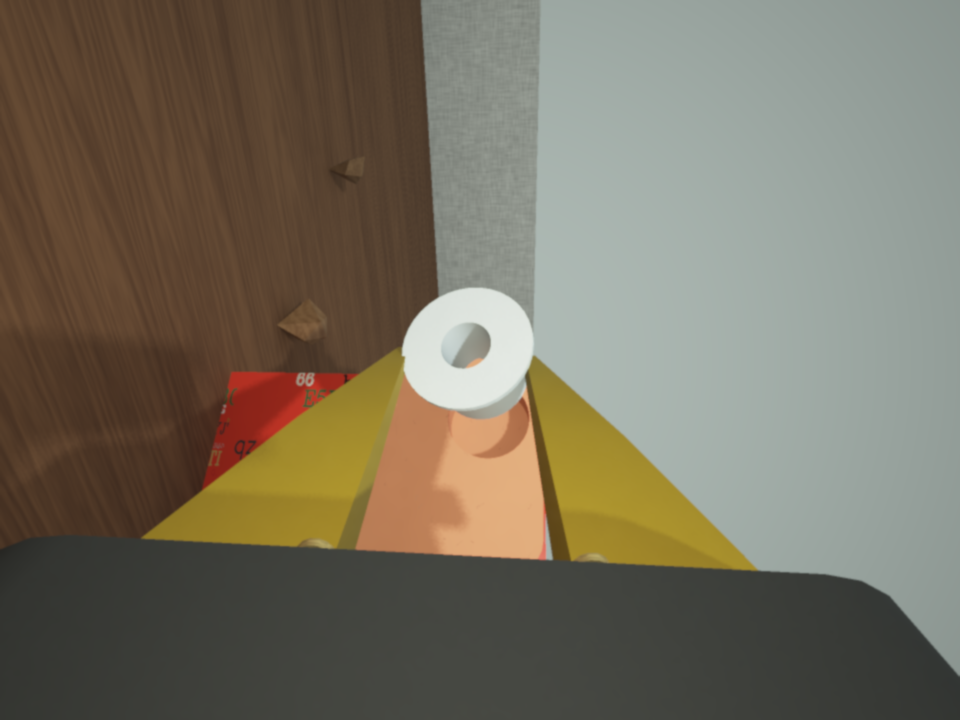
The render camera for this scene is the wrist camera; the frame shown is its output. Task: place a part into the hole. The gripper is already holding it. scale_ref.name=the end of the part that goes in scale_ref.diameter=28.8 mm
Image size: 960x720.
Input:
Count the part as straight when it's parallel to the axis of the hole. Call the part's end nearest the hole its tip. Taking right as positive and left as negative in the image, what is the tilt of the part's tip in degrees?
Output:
9°
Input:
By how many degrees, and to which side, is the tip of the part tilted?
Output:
9° to the right
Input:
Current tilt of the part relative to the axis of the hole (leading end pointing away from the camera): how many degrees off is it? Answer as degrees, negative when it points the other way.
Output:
-4
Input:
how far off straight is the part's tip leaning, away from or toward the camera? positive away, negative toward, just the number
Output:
-4°
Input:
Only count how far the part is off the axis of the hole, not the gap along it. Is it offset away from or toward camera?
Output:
Away
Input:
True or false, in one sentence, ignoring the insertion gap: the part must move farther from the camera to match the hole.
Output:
False, it must not move farther from the camera.
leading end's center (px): x=484, y=377
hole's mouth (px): x=488, y=417
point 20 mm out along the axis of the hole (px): x=485, y=400
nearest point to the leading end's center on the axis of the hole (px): x=482, y=389
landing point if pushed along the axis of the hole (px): x=489, y=407
